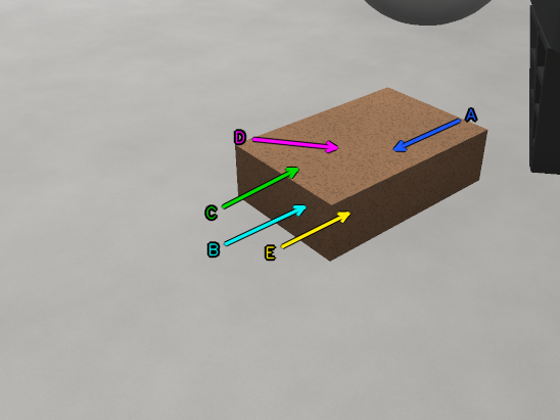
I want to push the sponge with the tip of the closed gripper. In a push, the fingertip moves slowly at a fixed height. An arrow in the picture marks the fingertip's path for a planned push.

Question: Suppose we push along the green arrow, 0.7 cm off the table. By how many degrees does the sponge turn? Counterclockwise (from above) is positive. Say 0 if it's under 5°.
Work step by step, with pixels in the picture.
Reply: The push goes from (223, 206) to (296, 169).
In the picture, it goes mostly right.
The center of mass is at (362, 163). Projected to the push's height, it's at (361, 176).
The push's line passes above the center of mass.
Pushing right, above the center of mass, turns it clockwise.
Answer: -23
